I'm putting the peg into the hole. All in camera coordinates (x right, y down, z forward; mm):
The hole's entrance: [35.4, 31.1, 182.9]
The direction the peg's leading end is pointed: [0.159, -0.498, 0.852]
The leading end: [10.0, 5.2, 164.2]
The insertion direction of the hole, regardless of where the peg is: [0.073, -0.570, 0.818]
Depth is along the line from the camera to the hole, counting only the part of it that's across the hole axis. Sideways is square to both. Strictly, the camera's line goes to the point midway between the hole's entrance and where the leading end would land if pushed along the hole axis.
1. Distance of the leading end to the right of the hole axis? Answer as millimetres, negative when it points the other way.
-21.5
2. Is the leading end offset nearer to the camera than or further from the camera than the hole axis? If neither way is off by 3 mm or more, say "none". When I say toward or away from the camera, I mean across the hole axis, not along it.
nearer
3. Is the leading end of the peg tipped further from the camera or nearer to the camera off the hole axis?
further
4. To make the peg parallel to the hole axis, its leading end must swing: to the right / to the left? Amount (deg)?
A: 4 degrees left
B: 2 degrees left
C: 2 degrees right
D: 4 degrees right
A
